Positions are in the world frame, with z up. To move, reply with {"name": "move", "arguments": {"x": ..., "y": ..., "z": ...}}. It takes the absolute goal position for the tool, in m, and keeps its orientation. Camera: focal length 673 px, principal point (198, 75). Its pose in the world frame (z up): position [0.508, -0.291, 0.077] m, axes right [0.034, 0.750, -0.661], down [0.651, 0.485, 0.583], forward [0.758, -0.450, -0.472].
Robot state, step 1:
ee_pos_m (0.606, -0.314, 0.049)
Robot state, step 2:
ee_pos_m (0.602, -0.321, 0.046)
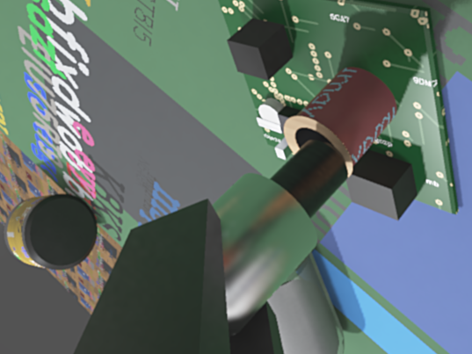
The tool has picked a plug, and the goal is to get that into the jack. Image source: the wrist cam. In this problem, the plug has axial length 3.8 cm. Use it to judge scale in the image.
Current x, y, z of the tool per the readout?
(0.602, -0.321, 0.046)

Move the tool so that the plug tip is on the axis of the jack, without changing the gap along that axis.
{"name": "move", "arguments": {"x": 0.605, "y": -0.324, "z": 0.046}}

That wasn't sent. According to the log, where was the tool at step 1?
(0.606, -0.314, 0.049)

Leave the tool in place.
{"name": "move", "arguments": {"x": 0.602, "y": -0.321, "z": 0.046}}
